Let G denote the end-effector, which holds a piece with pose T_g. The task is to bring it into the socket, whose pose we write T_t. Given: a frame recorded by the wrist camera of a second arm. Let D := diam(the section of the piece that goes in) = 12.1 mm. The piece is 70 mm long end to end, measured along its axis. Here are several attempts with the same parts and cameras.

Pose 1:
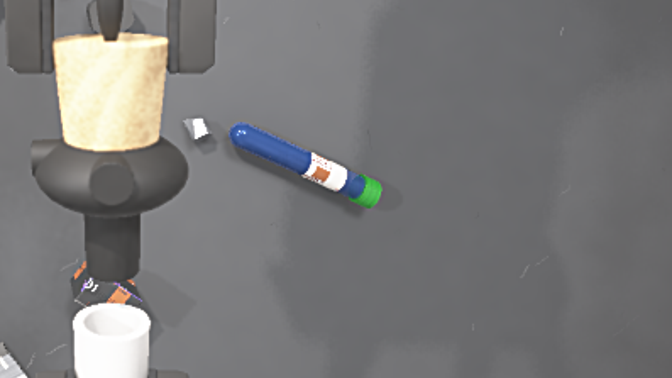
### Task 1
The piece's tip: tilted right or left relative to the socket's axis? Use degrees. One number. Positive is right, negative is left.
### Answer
+1
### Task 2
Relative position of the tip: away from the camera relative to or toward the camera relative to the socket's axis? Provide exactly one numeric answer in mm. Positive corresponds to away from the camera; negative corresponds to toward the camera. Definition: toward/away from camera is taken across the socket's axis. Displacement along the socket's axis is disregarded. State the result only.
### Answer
+5
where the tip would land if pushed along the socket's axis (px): (112, 310)

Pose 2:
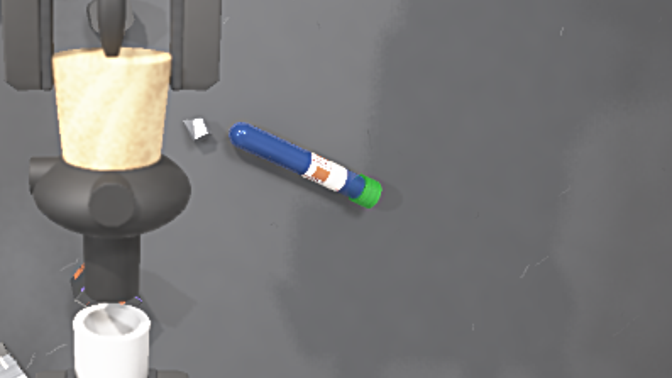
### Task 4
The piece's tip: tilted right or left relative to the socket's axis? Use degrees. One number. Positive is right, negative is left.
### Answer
0
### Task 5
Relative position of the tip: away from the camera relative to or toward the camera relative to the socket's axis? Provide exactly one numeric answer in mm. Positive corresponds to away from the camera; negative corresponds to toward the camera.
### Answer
0
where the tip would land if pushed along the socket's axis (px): (111, 321)

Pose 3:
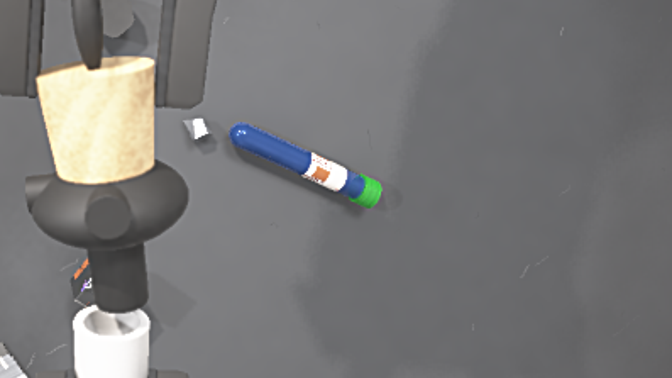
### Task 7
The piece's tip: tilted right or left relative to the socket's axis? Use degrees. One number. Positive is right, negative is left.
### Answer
+6
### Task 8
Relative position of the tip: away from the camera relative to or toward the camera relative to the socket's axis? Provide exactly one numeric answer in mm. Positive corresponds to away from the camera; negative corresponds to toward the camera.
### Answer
-1
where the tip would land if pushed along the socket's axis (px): (121, 323)

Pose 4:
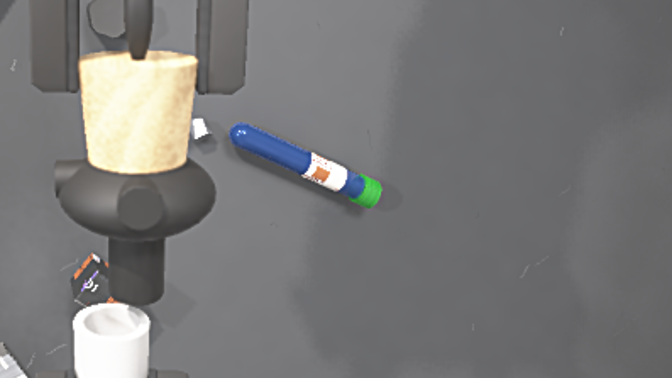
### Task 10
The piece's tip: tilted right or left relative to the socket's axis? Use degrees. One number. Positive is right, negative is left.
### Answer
0
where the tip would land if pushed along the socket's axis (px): (135, 321)

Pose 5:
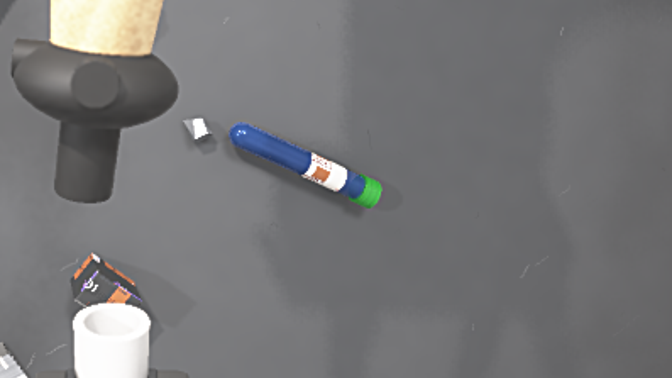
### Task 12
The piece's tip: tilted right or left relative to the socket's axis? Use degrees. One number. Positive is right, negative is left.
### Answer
-7
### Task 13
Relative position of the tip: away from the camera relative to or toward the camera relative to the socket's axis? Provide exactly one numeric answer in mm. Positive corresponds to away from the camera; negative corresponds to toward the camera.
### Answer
+1
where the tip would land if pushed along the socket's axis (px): (85, 319)

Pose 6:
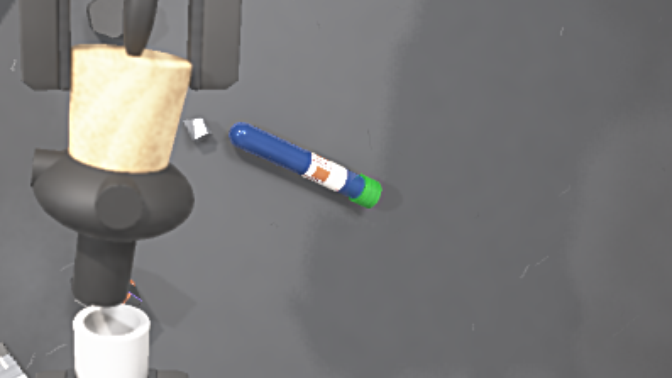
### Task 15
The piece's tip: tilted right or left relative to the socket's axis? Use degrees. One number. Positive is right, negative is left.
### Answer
-7
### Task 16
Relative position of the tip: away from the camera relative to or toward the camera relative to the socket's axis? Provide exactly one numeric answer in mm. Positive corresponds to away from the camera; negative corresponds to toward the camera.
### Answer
-3
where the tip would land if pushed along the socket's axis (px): (99, 329)
